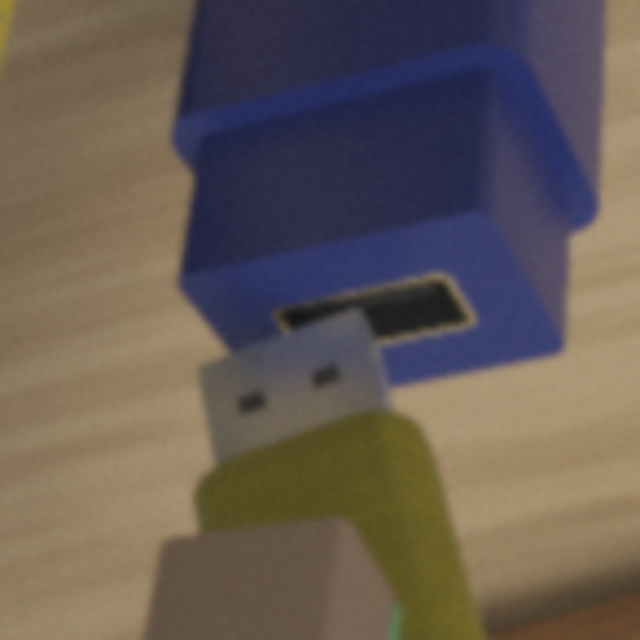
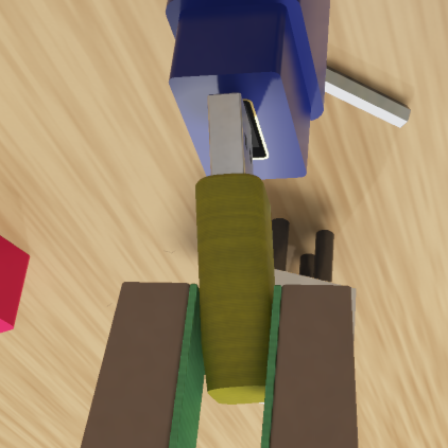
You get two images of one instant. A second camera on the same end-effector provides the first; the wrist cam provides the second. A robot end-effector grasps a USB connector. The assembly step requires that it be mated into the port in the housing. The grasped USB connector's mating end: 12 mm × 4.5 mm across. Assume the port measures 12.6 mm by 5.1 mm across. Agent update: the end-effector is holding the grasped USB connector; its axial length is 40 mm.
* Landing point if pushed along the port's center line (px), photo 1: (291, 334)
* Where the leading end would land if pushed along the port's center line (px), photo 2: (231, 100)
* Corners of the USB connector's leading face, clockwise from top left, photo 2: (206, 93), (240, 91), (251, 128), (219, 130)
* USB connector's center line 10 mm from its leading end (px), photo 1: (310, 455)
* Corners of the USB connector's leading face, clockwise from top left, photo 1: (194, 363), (359, 304), (380, 350), (219, 407)
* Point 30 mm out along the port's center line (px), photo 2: (221, 309)

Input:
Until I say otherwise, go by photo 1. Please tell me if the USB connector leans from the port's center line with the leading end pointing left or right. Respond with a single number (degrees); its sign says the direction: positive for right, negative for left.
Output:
-13

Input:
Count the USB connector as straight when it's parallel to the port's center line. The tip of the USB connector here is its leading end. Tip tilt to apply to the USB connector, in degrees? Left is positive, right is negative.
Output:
-13°

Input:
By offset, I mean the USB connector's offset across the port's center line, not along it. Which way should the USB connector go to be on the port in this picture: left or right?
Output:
right
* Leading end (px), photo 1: (288, 356)
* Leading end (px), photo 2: (229, 111)

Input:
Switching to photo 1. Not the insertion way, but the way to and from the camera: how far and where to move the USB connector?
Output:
3 mm closer to the camera

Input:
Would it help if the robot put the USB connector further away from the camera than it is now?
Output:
No

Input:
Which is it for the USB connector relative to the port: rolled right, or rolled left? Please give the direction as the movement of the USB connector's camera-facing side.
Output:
Right

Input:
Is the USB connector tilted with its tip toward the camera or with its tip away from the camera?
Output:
It's tilted 12° with its tip away from the camera.

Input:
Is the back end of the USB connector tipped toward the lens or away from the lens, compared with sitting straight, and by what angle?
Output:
Toward the lens, 12°
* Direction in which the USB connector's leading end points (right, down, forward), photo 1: [-0.24, -0.75, 0.61]
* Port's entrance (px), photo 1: (374, 316)
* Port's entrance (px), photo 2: (241, 130)
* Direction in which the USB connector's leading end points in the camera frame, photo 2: [-0.08, -0.97, 0.22]

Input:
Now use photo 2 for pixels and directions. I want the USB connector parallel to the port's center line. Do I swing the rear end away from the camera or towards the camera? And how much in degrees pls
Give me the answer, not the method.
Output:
16° towards

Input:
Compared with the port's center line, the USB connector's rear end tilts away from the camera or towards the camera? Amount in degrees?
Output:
16° away

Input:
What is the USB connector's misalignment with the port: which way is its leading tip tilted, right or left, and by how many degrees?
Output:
Left, 9 degrees

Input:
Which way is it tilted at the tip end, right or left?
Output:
left
